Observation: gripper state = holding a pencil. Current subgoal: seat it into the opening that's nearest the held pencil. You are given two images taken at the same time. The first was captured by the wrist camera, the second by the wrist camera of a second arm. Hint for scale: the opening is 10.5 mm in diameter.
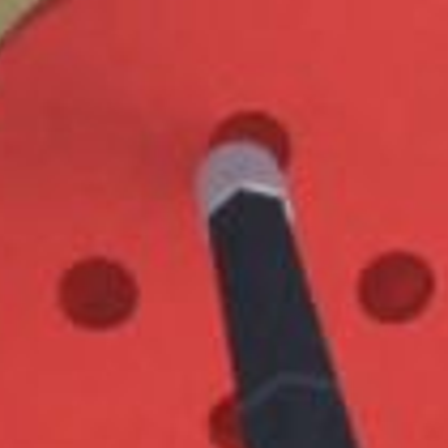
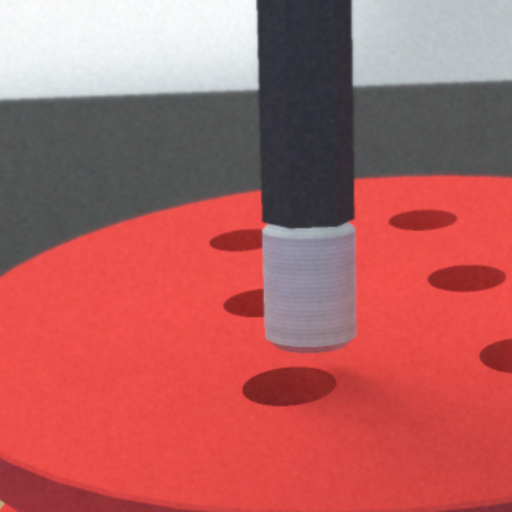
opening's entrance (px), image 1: (249, 150)
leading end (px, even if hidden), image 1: (237, 177)
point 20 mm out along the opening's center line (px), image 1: (263, 196)
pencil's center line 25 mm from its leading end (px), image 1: (260, 273)
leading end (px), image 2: (310, 343)
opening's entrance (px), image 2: (289, 385)
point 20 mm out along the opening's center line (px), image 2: (274, 214)
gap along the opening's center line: 4.6 mm
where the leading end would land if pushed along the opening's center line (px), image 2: (314, 381)
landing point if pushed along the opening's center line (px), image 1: (235, 167)

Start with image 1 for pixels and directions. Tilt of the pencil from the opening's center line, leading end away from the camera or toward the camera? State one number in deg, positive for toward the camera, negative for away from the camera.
8

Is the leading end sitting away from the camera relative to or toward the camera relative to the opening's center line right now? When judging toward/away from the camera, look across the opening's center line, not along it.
away

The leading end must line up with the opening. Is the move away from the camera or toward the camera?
toward

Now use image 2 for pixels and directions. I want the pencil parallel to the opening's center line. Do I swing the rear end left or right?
left

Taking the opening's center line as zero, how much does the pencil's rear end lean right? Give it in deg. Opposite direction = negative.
4

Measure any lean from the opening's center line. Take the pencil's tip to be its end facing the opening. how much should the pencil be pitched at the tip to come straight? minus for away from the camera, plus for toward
-7°

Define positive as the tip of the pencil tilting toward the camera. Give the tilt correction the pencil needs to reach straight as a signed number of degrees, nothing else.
-7
